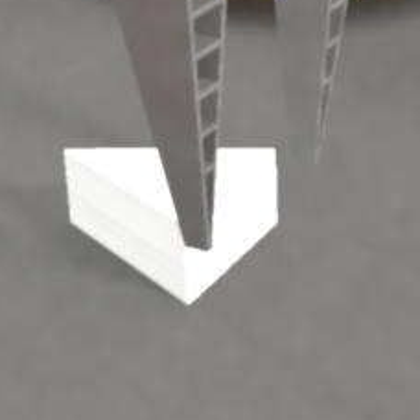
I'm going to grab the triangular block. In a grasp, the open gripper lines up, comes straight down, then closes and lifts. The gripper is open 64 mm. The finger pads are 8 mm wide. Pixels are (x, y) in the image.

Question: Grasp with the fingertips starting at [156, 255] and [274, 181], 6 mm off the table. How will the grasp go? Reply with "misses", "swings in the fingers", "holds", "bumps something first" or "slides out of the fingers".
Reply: bumps something first
